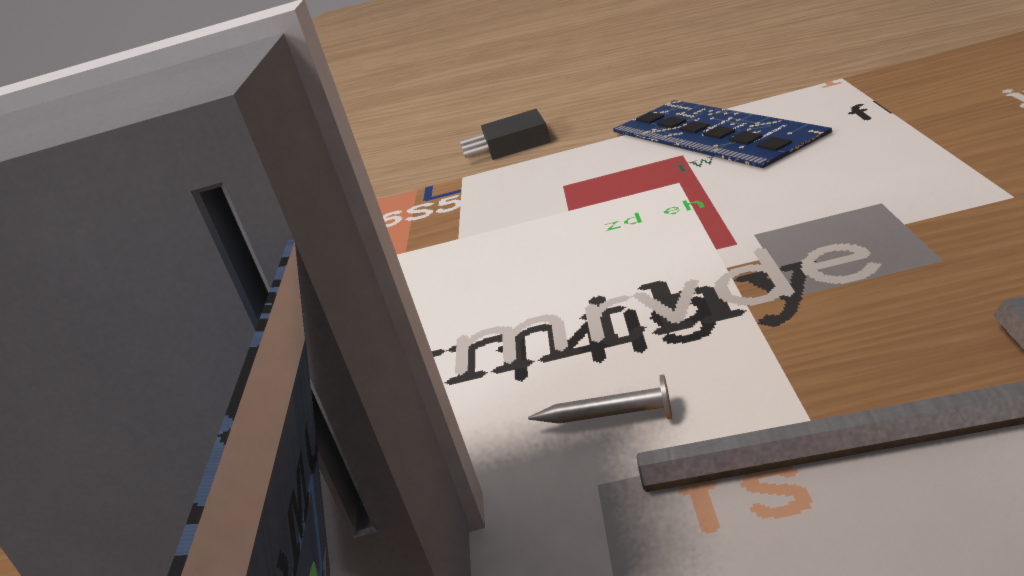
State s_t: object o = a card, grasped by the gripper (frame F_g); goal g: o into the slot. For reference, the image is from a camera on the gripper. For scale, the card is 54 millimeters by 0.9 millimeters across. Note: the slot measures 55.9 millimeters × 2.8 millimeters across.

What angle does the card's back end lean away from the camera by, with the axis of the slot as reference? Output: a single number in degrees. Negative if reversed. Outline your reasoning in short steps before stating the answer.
If it were straight, the card would be seen about 36° from end-on
It's seen about 35° from end-on
Its back end leans 36 - 35 = 1° toward the camera, so its tip points away from the camera
Answer: -1
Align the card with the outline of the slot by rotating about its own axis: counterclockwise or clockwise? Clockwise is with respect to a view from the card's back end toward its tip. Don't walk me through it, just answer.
Counterclockwise
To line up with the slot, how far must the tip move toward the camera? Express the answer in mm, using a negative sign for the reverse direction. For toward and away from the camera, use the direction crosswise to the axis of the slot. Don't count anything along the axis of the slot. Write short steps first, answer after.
Tip at [311, 421], slot at [294, 379]
Gap along the axis ≈ 0.5 mm
Pushed straight in, it lands at [311, 419]
Its miss has a component of 35.3 px away from the camera
Scale that way ≈ 6.15 px/mm
Offset = 35.3 / 6.15 = 5.7 mm
Answer: 5.7
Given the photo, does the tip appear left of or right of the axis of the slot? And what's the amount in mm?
Right, 3.5 mm
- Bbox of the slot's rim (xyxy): [197, 188, 372, 534]
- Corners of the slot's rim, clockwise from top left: [197, 194], [219, 188], [372, 529], [354, 534]
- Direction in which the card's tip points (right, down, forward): [-0.09, -0.44, 0.90]
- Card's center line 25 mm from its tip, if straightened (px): [282, 551]
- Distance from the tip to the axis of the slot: 6.7 mm
